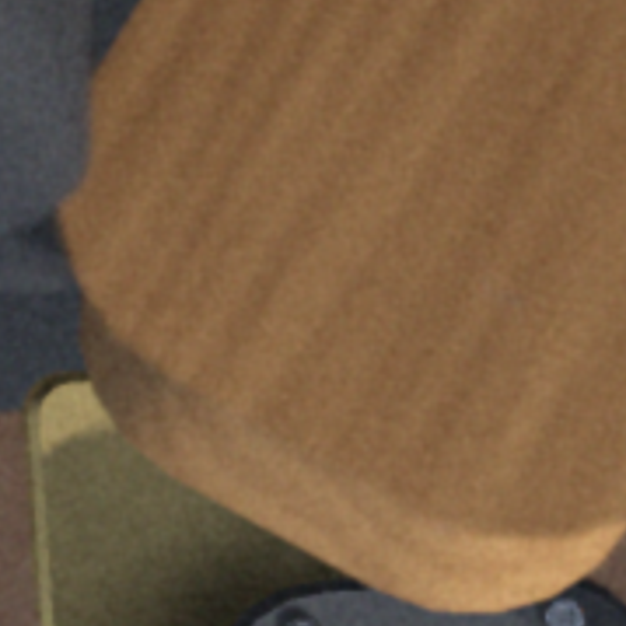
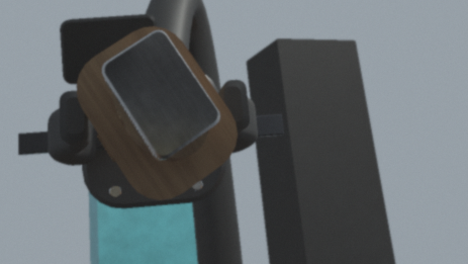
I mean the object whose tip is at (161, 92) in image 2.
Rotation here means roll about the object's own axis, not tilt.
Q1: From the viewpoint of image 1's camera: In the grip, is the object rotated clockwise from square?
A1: Yes

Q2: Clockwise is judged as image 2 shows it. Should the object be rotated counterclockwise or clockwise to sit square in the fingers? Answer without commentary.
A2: Clockwise

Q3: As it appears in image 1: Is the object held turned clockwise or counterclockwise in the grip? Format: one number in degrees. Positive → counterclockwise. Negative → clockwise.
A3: -30

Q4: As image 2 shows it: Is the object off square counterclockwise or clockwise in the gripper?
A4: Counterclockwise
